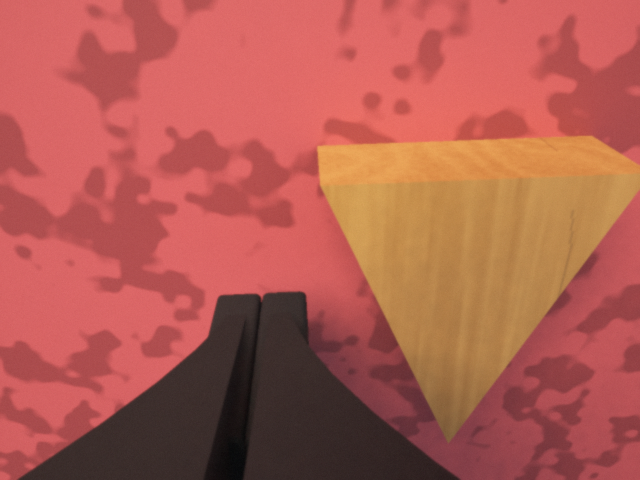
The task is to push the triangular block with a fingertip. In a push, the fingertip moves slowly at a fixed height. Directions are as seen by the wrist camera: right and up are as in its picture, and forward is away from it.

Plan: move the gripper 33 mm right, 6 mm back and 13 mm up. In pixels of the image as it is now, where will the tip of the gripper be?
(453, 247)

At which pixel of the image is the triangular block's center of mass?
(456, 259)

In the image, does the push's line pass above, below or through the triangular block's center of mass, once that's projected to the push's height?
Above it

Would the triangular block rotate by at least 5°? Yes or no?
Yes
